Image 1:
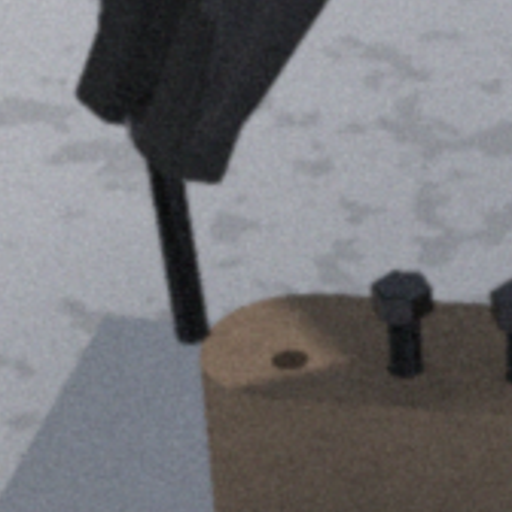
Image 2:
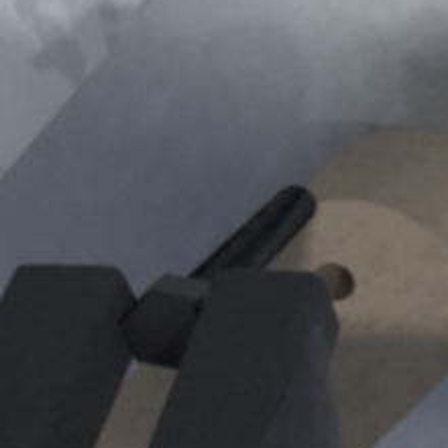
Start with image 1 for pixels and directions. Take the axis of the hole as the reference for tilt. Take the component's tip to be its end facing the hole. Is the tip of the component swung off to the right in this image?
Yes.
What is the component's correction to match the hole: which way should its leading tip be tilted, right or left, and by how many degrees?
Left, 3 degrees
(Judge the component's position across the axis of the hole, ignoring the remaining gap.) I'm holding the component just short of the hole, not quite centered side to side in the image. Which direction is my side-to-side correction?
Rightward.
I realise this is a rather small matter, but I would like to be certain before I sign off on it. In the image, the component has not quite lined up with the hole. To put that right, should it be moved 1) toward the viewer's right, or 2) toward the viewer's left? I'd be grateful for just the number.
1
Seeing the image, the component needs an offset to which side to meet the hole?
The right
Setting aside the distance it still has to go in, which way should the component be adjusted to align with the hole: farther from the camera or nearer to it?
Farther
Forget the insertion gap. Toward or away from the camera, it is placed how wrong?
Too much toward the camera
